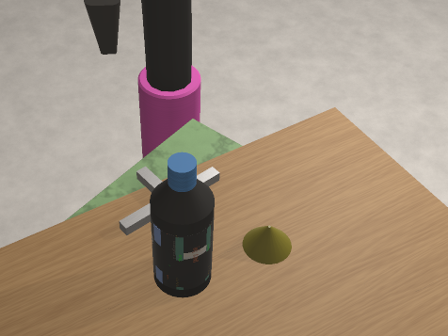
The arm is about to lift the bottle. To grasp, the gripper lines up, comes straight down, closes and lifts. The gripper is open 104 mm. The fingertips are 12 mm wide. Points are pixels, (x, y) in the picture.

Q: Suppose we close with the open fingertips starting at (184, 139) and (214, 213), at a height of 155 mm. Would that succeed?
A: No
